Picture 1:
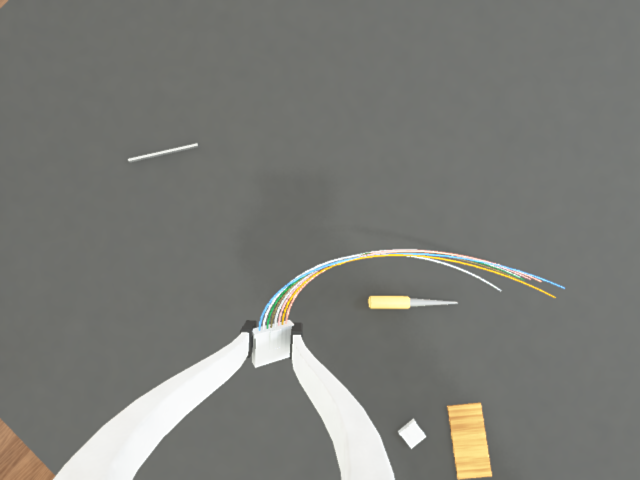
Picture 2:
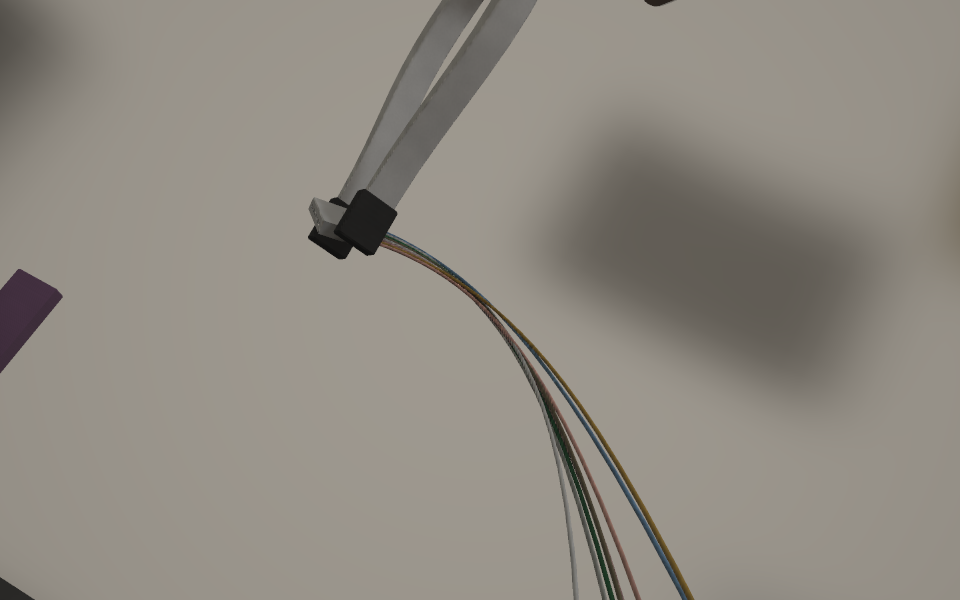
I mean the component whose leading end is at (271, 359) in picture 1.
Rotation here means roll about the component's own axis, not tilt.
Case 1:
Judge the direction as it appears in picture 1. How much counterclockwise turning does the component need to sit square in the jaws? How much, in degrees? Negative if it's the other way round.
-29

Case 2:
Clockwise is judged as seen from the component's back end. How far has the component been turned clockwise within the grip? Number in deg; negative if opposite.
-29

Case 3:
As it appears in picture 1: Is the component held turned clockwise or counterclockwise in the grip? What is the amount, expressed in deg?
29° counterclockwise
